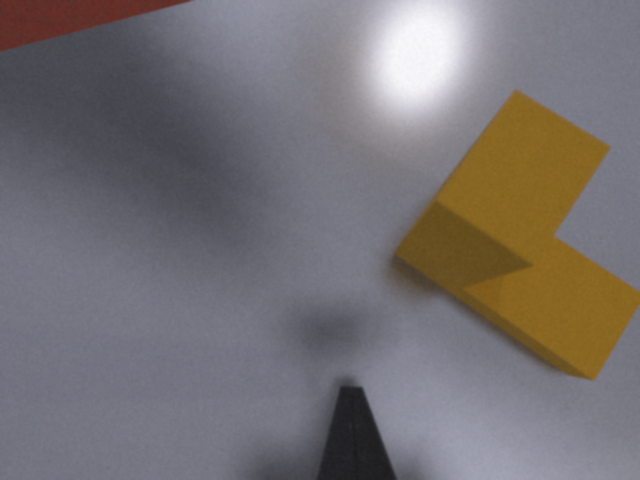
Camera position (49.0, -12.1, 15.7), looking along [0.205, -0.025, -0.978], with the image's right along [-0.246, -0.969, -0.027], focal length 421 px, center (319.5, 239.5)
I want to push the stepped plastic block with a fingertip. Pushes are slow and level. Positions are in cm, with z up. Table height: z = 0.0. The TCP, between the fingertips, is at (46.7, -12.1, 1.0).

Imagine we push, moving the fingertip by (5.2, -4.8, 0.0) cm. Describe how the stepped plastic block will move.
It slides, and turns clockwise by about 30° (seen from above).

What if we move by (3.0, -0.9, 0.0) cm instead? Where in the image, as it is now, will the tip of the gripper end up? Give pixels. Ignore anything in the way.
(353, 302)
